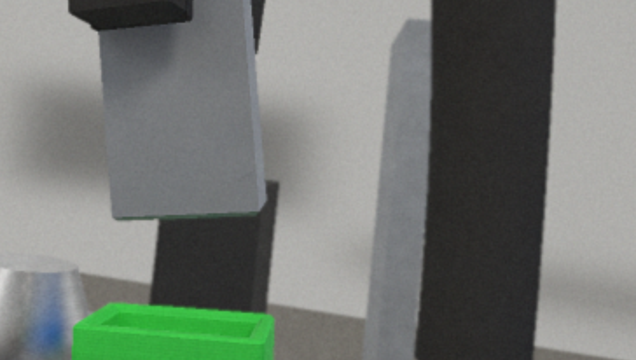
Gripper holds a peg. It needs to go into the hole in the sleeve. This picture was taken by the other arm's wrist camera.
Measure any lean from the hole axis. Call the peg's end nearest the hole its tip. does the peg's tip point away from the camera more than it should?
yes
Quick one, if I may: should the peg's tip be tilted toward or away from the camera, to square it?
Toward
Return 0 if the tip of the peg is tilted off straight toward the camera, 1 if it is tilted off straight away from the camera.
1
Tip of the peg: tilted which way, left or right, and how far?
5° to the right
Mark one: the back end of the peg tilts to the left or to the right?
left
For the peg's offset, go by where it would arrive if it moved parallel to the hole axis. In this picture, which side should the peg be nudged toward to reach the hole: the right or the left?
It should be nudged toward the left.
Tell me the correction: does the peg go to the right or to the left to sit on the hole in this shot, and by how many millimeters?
To the left, 1.7 millimeters
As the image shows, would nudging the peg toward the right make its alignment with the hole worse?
Yes
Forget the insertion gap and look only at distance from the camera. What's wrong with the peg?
Too far from the camera.
